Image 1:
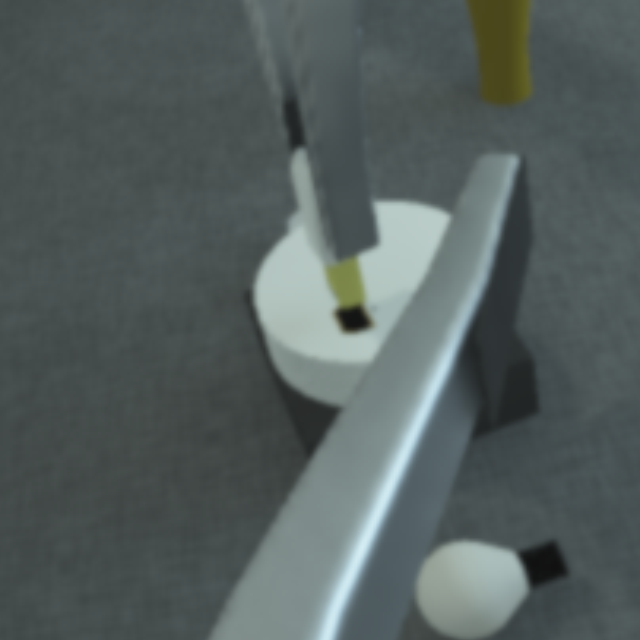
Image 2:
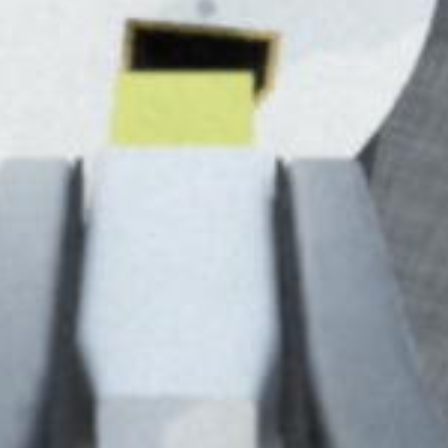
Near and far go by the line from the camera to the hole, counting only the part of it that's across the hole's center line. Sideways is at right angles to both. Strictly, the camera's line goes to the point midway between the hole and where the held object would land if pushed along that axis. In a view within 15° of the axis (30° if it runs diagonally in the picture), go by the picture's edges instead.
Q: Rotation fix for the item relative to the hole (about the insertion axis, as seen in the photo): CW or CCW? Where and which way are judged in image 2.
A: CW
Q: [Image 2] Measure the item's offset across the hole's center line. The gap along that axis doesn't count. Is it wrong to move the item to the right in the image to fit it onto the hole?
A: No
